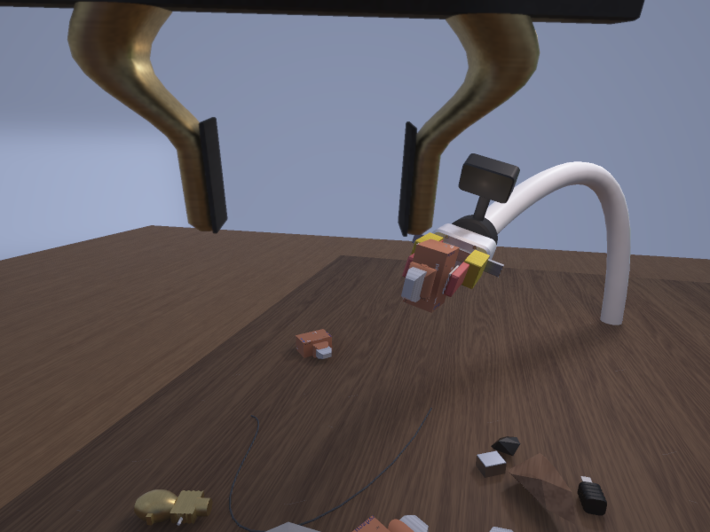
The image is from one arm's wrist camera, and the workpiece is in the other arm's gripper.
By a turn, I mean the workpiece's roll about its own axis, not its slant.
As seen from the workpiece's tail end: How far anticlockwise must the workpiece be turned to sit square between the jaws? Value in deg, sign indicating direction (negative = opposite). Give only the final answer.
5

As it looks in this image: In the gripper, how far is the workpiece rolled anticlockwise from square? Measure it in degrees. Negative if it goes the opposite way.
5

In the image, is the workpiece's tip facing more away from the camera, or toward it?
toward
